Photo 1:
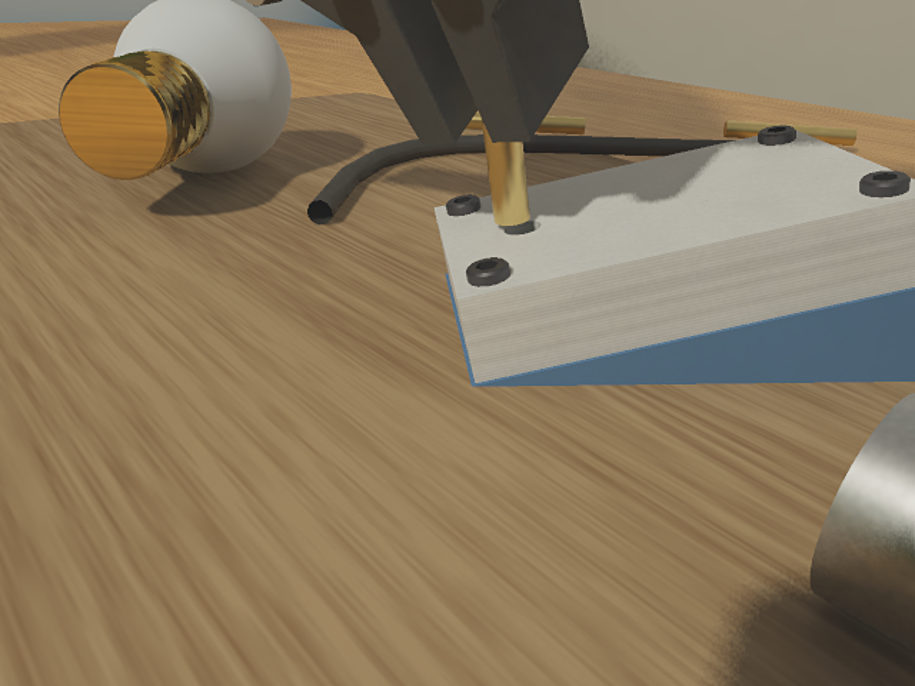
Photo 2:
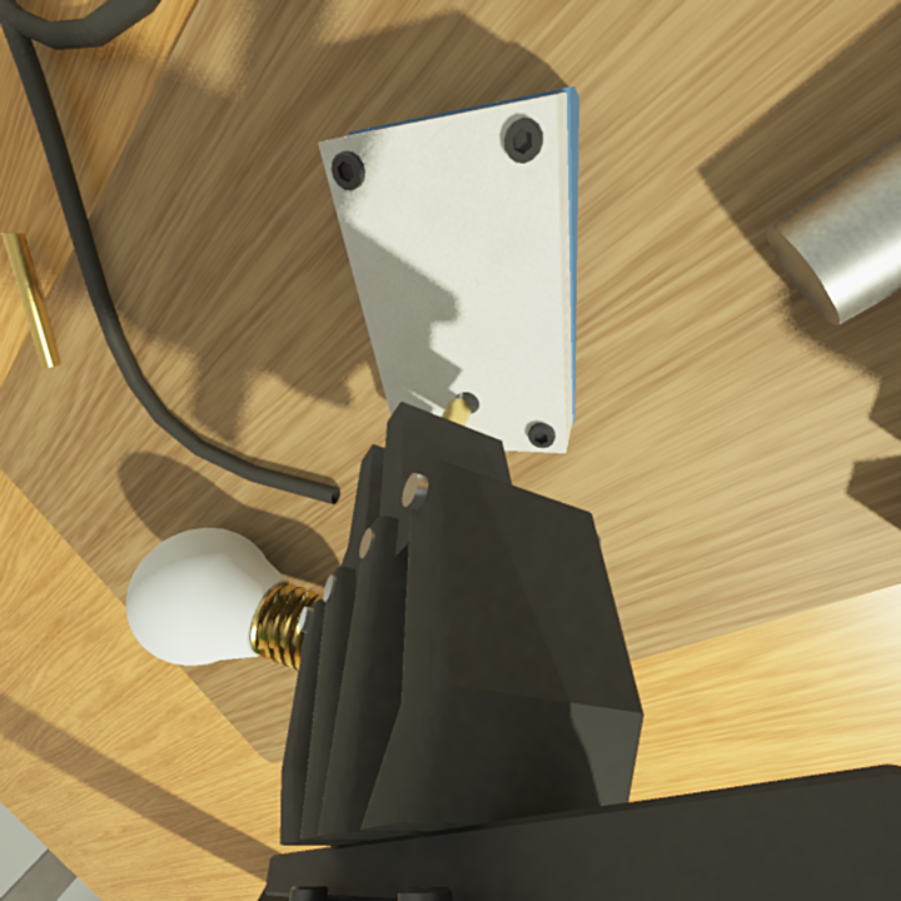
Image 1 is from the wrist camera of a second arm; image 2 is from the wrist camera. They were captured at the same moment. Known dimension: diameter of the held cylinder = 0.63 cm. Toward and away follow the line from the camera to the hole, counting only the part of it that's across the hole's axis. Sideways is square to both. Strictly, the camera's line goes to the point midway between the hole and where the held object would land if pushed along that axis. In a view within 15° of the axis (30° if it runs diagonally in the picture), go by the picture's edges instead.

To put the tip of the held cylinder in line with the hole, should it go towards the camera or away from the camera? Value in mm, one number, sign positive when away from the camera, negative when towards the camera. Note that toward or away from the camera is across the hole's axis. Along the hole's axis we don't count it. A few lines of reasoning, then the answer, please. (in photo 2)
Photo 2: leading end at (459, 409), hole at (467, 402)
Photo 1: leading end at (512, 218), hole at (522, 227)
Let g be the gap along the axis, d the offset away from photo 2's camera, and s the offset to the right in photo 2
s ≈ -1.0 mm
In photo 2 it looks 2.4 mm out along the axis: 0.57 g + 0.82 d + 0.01 s = 2.4
In photo 1 it looks 1.8 mm out along the axis: 0.94 g + 0.15 d - 0.31 s = 1.8
Solving: g = 1.3 mm, d = 2.1 mm
So: -2.1

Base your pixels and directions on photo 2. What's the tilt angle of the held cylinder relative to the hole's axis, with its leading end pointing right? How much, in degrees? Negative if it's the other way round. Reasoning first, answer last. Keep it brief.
Leading end at (459, 409)
10 mm back along its center line: (448, 430)
If it were straight, that would be at (446, 432)
The difference has a component of 0.3 px right
At about 4.29 px/mm, that's 0.3 / 4.29 = 0.1 mm
Its tail end leans asin(0.1 / 10) = 1° that way, so its leading end points left
So: -1

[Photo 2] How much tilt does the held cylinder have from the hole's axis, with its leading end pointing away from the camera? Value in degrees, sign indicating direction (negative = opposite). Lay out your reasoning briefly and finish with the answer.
If it were straight, the held cylinder would be seen about 36° from end-on
It's seen about 33° from end-on
Its tail end leans 36 - 33 = 3° towards the camera, so its leading end points away from the camera
So: 3

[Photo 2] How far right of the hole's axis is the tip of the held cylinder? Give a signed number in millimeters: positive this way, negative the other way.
-1.0

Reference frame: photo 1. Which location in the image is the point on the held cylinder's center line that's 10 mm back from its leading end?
(505, 163)

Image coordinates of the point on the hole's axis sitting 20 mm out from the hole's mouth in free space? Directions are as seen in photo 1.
(503, 111)

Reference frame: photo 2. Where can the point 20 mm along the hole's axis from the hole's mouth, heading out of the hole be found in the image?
(442, 449)

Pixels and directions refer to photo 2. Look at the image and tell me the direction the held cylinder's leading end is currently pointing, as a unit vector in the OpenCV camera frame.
[0.28, -0.56, 0.78]

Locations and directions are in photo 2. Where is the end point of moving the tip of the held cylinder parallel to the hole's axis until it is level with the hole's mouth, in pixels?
(460, 407)

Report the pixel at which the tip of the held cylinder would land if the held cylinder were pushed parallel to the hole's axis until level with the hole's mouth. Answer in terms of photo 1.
(513, 225)
